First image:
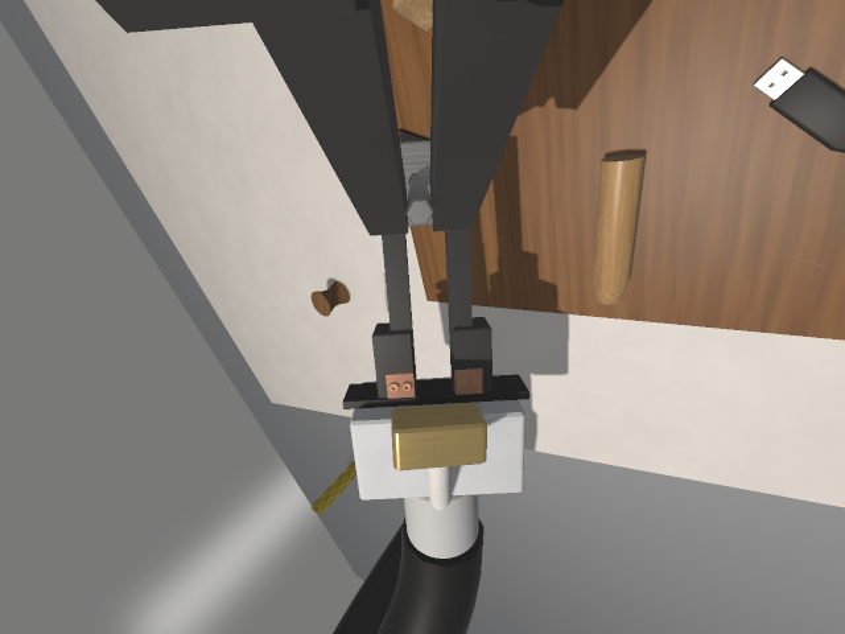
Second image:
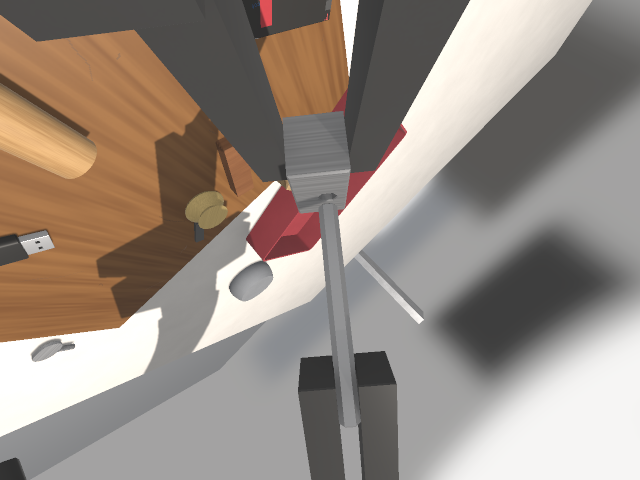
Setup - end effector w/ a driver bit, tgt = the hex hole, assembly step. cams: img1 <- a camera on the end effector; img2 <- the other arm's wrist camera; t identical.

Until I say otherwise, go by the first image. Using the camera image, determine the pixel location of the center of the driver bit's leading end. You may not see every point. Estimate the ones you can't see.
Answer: (417, 182)
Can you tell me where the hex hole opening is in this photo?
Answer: (417, 181)
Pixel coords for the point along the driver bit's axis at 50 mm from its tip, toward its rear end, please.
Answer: (418, 196)
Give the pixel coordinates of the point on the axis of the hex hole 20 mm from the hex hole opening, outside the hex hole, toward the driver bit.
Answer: (417, 186)
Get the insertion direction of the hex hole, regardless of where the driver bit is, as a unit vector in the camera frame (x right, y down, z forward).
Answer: [0.00, -0.44, 0.90]
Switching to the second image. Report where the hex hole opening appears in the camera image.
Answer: (327, 197)
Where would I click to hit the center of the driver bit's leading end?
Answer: (327, 205)
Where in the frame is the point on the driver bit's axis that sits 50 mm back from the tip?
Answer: (340, 325)
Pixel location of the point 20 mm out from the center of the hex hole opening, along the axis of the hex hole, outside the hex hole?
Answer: (331, 241)
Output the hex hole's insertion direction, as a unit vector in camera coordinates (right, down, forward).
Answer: [-0.09, -0.97, 0.24]
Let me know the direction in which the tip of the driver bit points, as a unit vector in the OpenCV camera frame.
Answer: [-0.09, -0.97, 0.24]
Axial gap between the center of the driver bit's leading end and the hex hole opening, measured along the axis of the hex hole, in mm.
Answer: 4 mm
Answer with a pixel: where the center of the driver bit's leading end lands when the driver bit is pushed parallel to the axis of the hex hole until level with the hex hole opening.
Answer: (326, 197)
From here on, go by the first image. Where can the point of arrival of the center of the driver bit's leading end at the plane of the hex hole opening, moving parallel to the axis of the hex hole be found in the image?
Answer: (417, 181)
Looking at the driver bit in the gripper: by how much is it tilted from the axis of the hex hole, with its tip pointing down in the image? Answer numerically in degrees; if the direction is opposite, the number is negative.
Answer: 0.0
